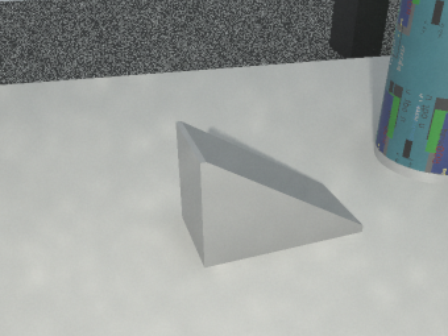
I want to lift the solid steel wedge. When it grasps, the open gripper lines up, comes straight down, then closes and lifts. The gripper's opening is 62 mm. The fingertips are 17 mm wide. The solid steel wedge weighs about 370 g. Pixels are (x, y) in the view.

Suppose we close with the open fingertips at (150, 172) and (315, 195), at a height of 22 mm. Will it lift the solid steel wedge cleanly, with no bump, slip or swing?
No
